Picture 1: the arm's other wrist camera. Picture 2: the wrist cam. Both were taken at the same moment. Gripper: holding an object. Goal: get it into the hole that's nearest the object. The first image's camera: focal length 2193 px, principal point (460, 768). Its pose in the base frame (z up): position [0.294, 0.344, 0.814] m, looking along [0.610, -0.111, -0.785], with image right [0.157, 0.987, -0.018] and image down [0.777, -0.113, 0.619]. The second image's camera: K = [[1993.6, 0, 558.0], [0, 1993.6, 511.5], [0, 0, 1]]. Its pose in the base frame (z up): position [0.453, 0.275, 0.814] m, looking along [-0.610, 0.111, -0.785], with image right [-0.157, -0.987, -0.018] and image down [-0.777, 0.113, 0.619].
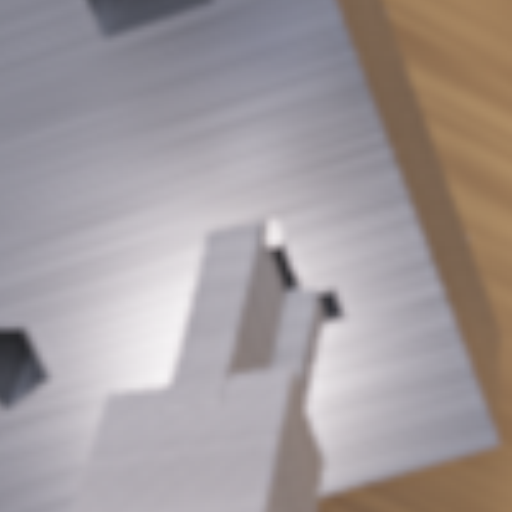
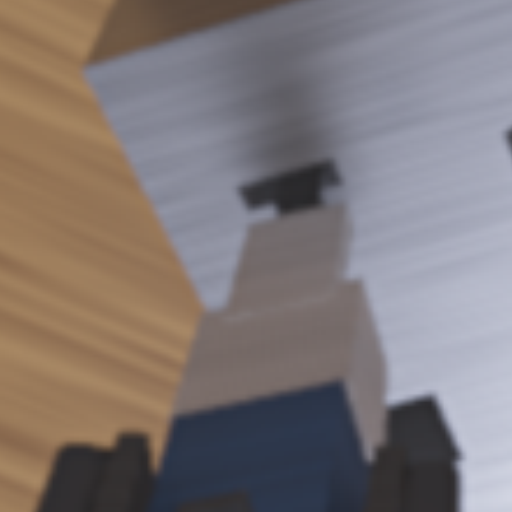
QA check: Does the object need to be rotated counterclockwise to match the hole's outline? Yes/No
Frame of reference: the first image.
Yes

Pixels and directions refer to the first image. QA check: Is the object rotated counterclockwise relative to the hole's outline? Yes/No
No

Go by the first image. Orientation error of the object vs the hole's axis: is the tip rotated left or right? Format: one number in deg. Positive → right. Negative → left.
1

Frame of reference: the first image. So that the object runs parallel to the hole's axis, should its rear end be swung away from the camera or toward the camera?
toward

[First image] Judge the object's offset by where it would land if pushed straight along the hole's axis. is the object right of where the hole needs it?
no

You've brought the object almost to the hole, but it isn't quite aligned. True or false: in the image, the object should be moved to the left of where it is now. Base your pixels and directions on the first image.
False

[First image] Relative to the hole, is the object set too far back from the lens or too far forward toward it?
Too far forward toward the lens, 2.1 mm.

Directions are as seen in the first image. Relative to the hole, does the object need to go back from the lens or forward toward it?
Back from the lens, 2.1 mm.
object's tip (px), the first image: (252, 273)
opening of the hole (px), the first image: (269, 282)
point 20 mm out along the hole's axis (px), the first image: (245, 408)
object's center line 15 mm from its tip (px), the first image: (224, 395)
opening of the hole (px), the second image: (304, 216)
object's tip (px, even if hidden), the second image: (312, 257)
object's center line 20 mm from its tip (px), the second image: (294, 348)
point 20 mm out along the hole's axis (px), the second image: (276, 338)
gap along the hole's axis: 3.2 mm
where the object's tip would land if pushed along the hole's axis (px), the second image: (316, 239)
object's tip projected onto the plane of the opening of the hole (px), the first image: (256, 255)
